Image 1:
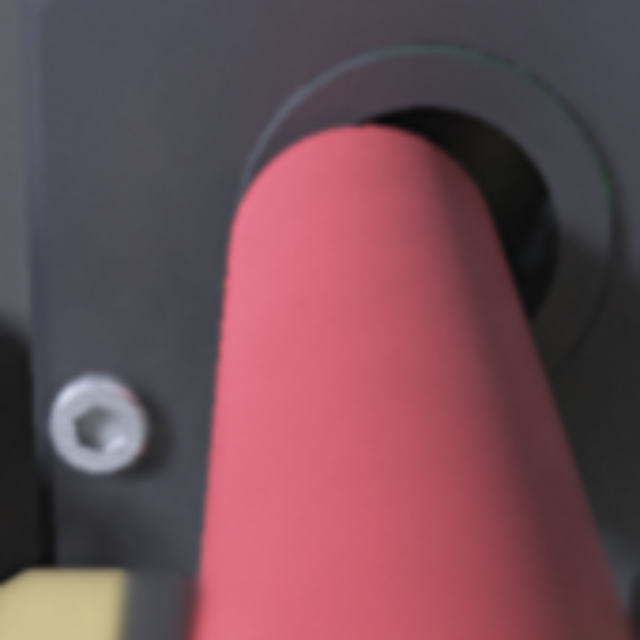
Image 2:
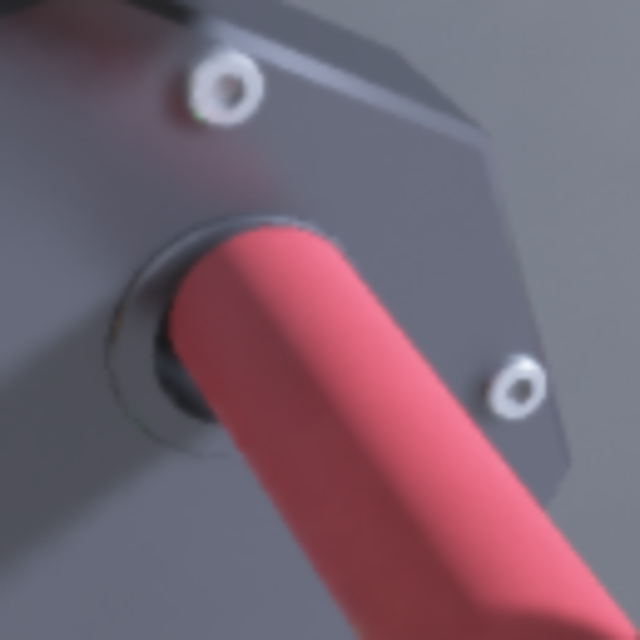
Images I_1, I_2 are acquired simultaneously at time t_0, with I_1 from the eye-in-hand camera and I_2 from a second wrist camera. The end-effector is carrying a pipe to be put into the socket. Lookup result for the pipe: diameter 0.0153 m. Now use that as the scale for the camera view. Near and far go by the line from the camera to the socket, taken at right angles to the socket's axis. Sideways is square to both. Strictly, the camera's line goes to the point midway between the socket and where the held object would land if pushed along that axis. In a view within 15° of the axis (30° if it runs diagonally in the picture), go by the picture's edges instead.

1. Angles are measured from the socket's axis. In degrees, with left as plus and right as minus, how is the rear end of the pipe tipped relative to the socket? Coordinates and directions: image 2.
+2°
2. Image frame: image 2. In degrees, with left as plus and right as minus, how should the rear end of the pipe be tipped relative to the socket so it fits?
-2°
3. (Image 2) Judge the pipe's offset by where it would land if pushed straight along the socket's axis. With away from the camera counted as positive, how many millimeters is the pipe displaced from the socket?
-2.4 mm
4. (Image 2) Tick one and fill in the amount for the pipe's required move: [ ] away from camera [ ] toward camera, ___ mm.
Away from camera, 2.4 mm
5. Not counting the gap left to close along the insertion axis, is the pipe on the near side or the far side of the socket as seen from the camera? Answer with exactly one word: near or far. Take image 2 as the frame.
near
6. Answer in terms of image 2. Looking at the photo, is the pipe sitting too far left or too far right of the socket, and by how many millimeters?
Too far right, 2.6 mm
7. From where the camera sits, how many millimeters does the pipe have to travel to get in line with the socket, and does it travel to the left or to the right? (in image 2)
2.6 mm, to the left
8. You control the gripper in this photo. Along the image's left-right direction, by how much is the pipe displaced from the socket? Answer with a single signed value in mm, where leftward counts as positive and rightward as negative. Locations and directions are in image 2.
-2.6 mm
